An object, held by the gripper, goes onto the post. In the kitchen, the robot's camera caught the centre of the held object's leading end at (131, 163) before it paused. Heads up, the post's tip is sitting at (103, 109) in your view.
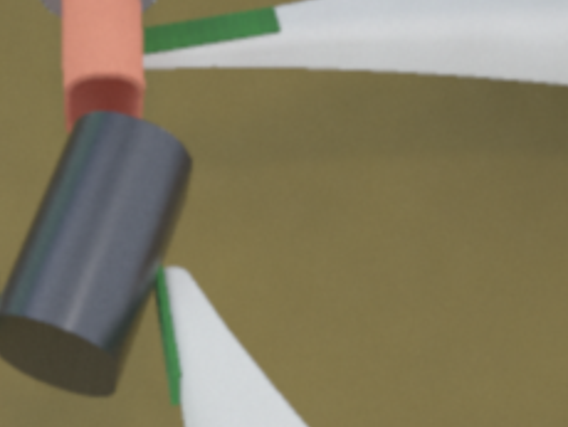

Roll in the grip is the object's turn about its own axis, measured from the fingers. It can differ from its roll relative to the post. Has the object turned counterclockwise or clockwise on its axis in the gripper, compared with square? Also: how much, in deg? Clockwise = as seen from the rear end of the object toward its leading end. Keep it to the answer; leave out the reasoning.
0°

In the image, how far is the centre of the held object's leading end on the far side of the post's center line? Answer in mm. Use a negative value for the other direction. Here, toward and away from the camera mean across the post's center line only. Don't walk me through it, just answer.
-1.0

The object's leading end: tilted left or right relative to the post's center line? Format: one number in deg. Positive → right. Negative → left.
+21

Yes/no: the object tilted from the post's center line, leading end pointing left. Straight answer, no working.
No

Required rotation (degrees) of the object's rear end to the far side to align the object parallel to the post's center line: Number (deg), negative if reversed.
+2

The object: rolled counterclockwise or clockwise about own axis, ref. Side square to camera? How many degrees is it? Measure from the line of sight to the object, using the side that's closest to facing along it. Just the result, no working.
8° counterclockwise

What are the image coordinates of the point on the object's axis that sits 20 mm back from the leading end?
(81, 289)

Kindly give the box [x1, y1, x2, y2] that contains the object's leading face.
[72, 109, 193, 211]

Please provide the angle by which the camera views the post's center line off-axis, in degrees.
59

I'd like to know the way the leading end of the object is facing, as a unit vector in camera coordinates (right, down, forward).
[0.35, -0.87, 0.35]

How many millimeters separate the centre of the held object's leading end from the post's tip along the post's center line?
9.3 mm

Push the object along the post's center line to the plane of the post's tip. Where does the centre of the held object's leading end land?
(128, 105)
